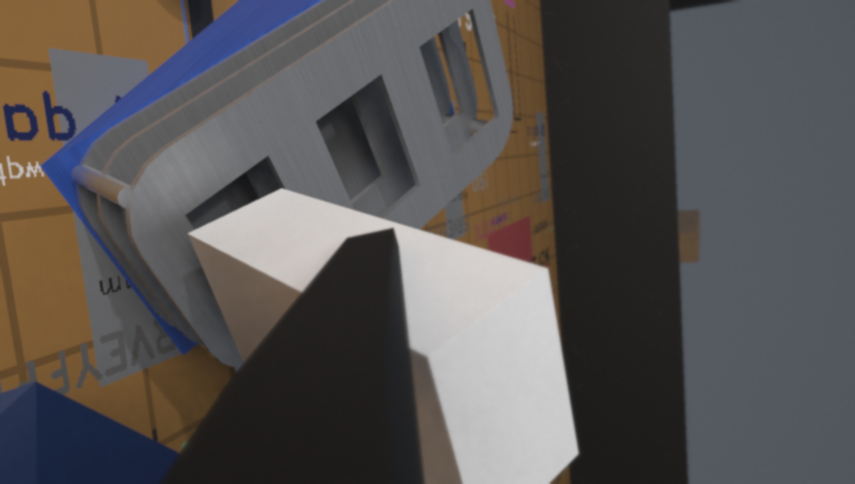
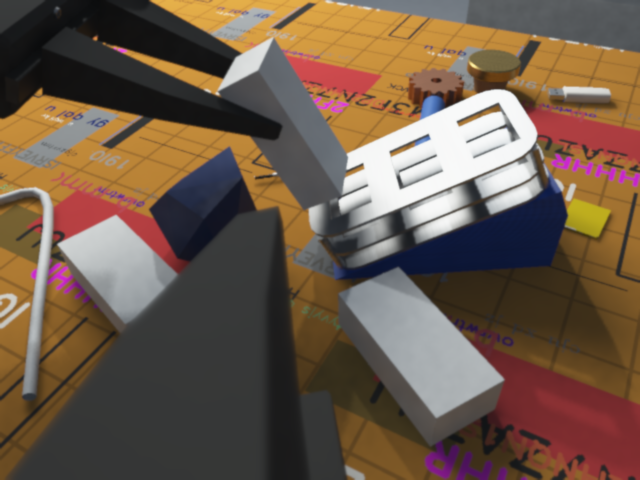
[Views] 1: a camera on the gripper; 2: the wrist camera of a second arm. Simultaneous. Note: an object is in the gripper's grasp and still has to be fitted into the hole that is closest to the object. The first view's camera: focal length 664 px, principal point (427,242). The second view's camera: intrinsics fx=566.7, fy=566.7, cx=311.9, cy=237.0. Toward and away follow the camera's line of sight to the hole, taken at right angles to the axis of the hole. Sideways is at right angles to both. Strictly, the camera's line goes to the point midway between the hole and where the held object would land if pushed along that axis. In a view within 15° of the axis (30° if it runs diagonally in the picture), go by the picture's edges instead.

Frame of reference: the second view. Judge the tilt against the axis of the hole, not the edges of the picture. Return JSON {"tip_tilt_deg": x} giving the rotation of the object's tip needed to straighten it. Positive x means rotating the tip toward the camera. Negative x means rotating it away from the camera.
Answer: {"tip_tilt_deg": -6}
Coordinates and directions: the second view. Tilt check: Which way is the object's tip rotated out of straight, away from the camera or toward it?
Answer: The tip is rotated 6° toward the camera.
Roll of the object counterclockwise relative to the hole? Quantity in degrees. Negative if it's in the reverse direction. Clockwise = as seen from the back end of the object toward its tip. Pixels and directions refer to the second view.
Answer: -10
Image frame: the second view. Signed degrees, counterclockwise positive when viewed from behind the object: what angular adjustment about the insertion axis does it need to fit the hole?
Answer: +10
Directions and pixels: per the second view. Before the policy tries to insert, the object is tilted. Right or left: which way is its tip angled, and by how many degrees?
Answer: Right, 2 degrees
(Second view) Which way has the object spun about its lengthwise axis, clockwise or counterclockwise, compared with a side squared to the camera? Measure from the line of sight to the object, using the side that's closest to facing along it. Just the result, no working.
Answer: clockwise
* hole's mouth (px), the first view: (262,244)
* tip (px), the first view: (263,279)
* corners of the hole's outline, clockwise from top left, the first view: (185,215), (268,155), (325,268), (256,328)
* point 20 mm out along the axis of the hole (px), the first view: (307,265)
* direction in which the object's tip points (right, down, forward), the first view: [-0.65, -0.21, 0.73]
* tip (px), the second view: (326,183)
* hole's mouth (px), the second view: (347,189)
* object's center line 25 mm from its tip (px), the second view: (304,150)
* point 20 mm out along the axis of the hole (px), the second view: (333,165)
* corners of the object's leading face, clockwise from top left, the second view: (313,171), (348,157), (341,196), (303,210)
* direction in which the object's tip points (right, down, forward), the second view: [0.51, 0.68, 0.52]
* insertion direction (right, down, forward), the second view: [0.46, 0.64, 0.62]
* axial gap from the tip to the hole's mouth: 11.3 mm
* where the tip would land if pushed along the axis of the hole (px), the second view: (335,196)
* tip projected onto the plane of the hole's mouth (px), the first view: (239,266)
